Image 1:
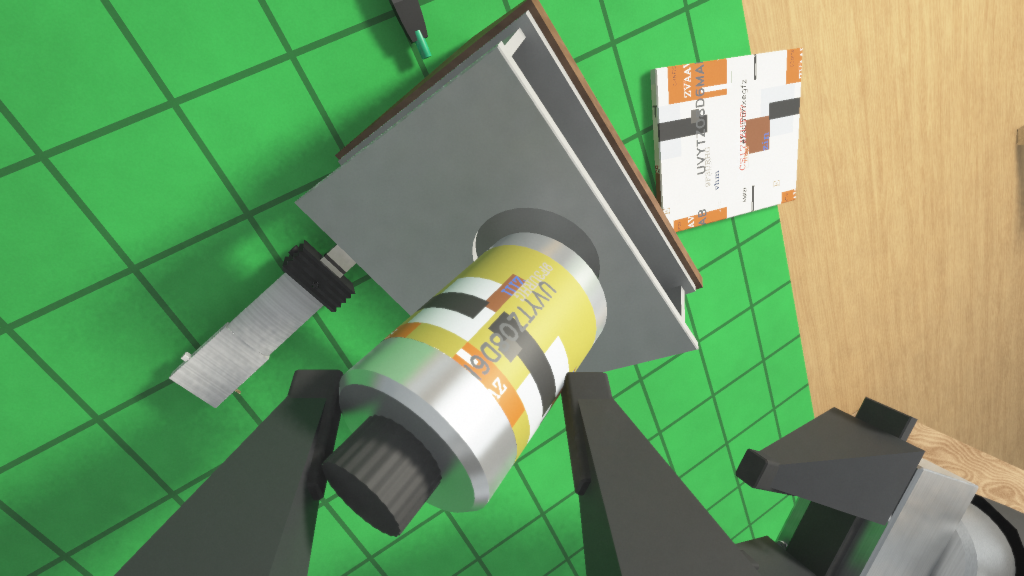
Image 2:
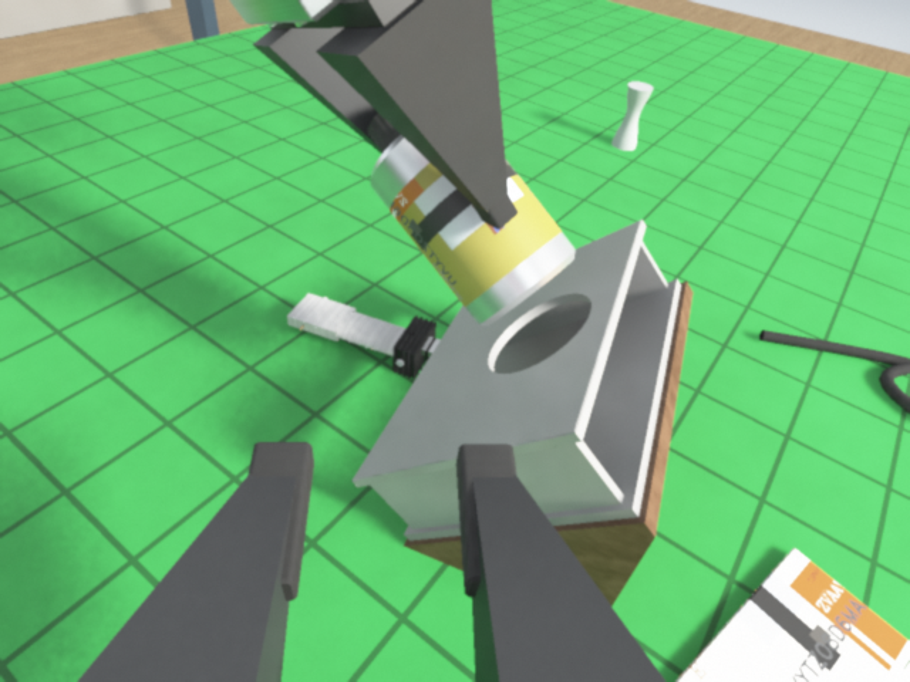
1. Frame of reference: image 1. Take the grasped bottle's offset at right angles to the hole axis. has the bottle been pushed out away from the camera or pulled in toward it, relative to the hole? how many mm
pulled in toward the camera, 4.7 mm
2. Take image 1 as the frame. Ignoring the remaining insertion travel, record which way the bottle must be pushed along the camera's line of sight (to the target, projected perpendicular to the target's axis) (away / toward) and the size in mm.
Away, 4.7 mm
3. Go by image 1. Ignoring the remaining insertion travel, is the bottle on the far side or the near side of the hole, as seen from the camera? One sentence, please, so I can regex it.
It is on the near side.
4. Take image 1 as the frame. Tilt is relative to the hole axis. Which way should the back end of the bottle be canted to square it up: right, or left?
It should be canted right.
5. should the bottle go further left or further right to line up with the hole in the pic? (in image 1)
further left
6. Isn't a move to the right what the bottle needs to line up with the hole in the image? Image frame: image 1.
No
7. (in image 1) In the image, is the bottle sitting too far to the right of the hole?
Yes
